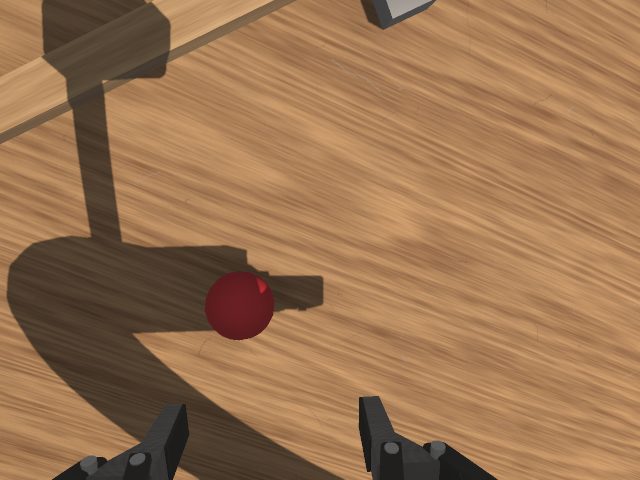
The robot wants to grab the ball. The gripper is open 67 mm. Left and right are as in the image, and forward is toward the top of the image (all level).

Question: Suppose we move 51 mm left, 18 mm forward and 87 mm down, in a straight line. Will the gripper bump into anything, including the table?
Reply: Yes.

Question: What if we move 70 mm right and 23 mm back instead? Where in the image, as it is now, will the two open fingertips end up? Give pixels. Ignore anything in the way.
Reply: (365, 461) and (525, 454)
